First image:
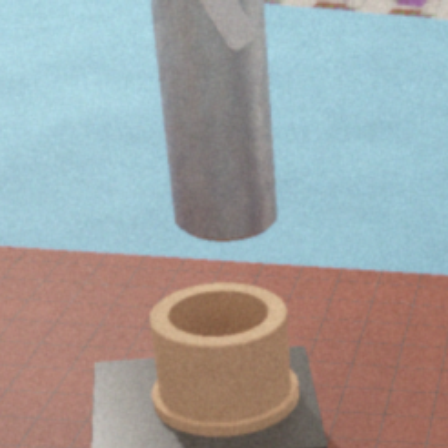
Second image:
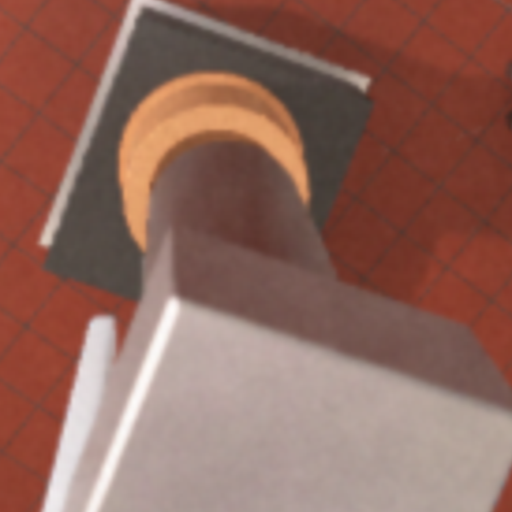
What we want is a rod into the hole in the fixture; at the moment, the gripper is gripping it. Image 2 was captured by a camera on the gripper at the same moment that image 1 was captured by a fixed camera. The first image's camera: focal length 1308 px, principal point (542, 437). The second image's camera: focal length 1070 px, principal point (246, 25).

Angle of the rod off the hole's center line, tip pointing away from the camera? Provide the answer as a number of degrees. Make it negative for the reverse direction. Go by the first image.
0.0
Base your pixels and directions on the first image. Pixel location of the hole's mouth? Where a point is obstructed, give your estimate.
(218, 312)
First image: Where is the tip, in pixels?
(226, 223)
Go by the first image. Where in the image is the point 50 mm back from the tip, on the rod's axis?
(211, 43)
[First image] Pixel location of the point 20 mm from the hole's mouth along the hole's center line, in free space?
(212, 249)
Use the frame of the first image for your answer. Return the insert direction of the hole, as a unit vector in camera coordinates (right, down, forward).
[-0.05, 0.83, 0.55]
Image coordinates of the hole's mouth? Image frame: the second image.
(217, 195)
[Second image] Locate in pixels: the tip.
(224, 212)
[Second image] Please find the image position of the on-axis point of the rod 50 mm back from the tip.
(246, 325)
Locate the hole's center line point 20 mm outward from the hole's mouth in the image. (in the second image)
(222, 226)
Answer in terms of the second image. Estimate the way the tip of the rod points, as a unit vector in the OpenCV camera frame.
[-0.08, -0.13, 0.99]
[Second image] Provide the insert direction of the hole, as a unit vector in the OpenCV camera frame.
[-0.08, -0.13, 0.99]
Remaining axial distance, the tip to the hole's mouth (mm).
26.8 mm
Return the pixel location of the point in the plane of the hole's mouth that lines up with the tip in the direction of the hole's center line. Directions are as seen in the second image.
(217, 173)
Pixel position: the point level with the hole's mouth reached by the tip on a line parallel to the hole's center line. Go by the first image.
(234, 308)
